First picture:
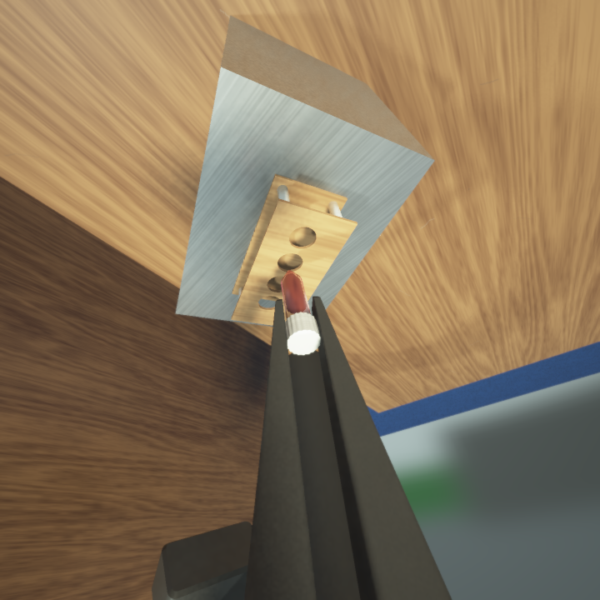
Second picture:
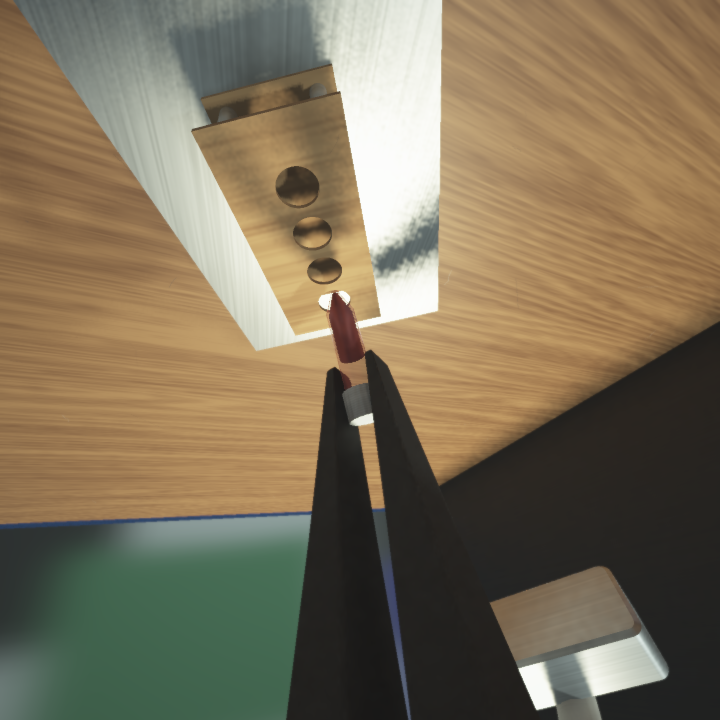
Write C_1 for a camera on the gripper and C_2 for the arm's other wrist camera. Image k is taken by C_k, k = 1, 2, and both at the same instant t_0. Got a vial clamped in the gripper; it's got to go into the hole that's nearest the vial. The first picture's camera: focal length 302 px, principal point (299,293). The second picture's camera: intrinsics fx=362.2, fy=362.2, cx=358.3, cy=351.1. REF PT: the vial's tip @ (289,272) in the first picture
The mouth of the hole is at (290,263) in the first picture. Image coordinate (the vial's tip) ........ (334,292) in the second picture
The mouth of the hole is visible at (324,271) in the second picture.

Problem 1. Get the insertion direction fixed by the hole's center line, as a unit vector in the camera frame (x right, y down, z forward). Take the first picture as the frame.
[-0.12, -0.75, 0.65]

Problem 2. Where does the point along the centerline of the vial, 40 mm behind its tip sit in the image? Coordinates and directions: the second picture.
(363,399)

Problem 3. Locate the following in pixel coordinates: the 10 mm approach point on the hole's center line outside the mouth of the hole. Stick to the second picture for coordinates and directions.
(327,290)

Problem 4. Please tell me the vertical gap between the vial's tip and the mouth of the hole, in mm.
9.1 mm

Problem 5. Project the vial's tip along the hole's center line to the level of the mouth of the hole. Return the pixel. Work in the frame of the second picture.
(331,274)

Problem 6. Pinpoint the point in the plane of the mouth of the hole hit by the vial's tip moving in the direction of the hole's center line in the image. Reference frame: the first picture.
(287,259)

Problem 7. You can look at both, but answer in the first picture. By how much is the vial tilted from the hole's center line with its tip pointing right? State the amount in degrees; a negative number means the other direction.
-2

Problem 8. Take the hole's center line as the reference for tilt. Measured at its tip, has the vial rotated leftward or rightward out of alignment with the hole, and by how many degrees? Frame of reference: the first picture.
Leftward, 2°

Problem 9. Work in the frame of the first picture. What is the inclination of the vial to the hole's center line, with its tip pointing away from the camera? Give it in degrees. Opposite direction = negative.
13

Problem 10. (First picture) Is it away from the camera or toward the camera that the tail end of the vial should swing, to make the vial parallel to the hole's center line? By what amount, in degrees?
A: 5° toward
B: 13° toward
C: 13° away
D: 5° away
C

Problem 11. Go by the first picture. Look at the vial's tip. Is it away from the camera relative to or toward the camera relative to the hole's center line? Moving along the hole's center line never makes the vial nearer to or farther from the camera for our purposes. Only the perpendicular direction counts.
Toward

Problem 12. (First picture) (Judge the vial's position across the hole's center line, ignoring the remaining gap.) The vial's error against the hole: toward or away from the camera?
Toward
